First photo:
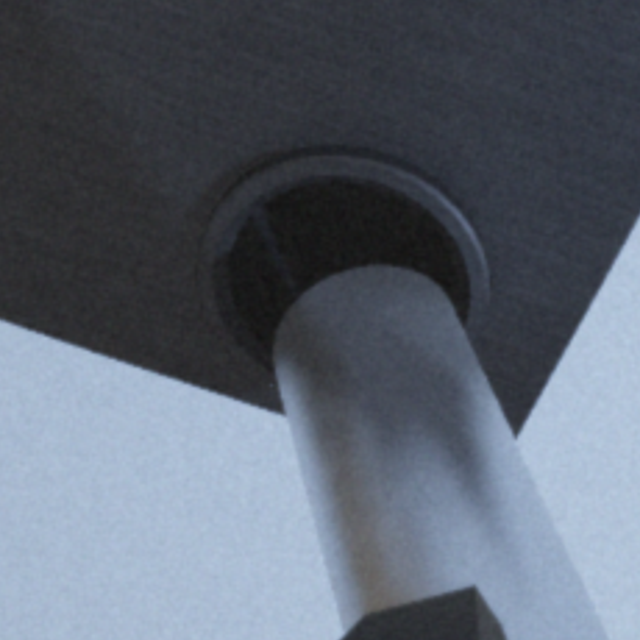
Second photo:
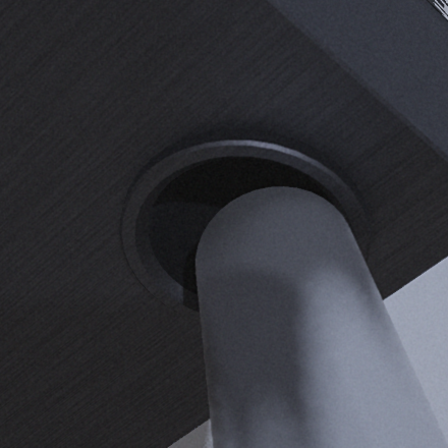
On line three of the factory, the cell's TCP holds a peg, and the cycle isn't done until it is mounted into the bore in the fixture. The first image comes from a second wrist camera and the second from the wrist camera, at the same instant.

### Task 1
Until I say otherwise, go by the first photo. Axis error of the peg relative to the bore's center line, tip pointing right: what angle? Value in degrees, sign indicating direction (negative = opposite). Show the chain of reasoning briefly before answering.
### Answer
Tip at (361, 332)
30 mm back along its center line: (438, 545)
If it were straight, that would be at (325, 538)
The difference has a component of 113.6 px right
At about 11.85 px/mm, that's 113.6 / 11.85 = 9.6 mm
Its rear end leans asin(9.6 / 30) = 19° that way, so its tip points left
=> -19
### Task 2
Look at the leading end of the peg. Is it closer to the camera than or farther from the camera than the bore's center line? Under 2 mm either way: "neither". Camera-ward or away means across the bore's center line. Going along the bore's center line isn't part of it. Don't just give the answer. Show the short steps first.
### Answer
The first photo: tip at (361, 332), bore at (340, 292)
The second photo: tip at (274, 253), bore at (245, 244)
Let g be the gap along the axis, d the offset away from the first photo's camera, and s the offset to the right in the first photo
s ≈ 3.1 mm
In the first photo it looks 3.6 mm out along the axis: 0.56 g + 0.83 d - 0.02 s = 3.6
In the second photo it looks 3.7 mm across the axis (right is positive): 0.88 d + 0.47 s = 3.7
Solving: g = 2.8 mm, d = 2.5 mm
=> farther
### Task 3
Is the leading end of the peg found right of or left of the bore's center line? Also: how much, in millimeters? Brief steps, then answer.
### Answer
Tip at (361, 332), bore at (340, 292)
Gap along the axis ≈ 2.6 mm
Pushed straight in, it lands at (364, 318)
Its miss has a component of 29.0 px right
Scale that way ≈ 9.38 px/mm
Offset = 29.0 / 9.38 = 3.1 mm
=> 3.1 mm right
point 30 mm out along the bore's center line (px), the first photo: (297, 488)
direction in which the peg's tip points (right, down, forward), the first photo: [-0.31, -0.61, 0.73]
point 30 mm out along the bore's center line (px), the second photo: (217, 439)
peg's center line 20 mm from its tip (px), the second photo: (297, 337)
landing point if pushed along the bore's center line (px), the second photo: (276, 239)
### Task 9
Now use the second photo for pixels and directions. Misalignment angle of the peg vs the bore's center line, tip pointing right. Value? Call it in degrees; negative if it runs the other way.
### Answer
-9
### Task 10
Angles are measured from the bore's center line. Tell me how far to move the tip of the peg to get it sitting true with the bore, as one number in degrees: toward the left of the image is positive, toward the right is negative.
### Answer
-9°
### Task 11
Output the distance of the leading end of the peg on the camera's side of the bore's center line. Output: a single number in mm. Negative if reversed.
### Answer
1.4
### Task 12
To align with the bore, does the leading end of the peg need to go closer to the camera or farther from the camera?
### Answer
farther
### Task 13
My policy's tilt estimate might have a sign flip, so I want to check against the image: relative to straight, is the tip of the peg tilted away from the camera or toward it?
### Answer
The tip is tilted away from the camera.
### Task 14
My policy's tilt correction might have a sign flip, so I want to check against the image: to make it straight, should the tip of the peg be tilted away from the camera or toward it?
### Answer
The tip should be tilted toward the camera.
